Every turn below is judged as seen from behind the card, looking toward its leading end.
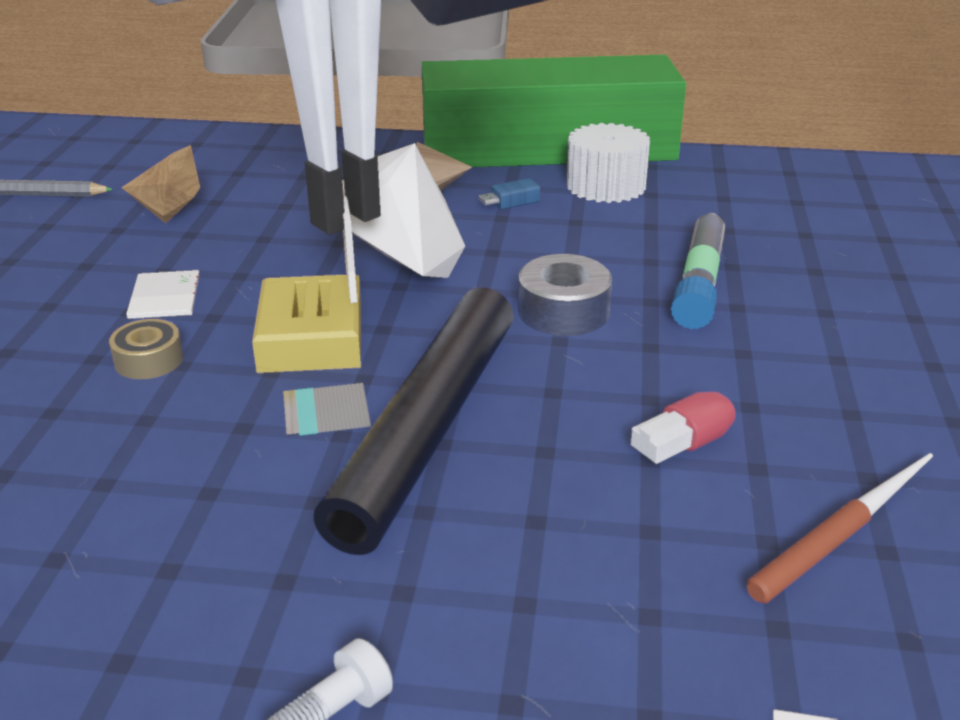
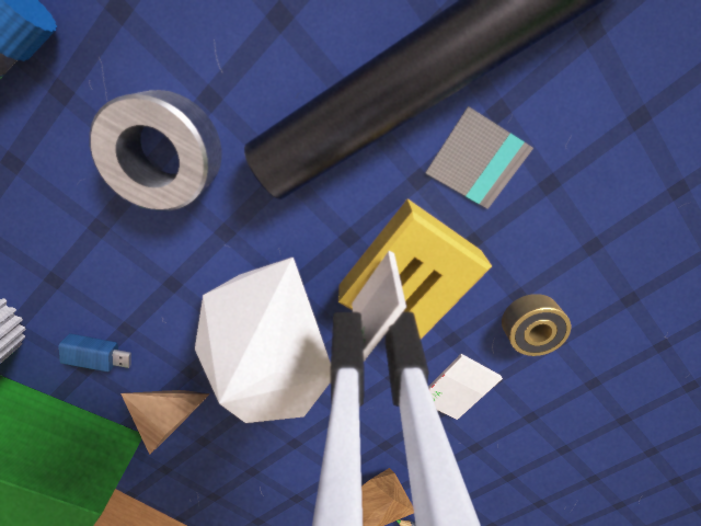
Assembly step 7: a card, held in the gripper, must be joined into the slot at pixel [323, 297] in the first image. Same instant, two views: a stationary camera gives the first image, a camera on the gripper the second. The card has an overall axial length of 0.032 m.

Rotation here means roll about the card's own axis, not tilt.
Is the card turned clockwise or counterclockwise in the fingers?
clockwise
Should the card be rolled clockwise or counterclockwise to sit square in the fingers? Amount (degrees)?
counterclockwise, 30.3°
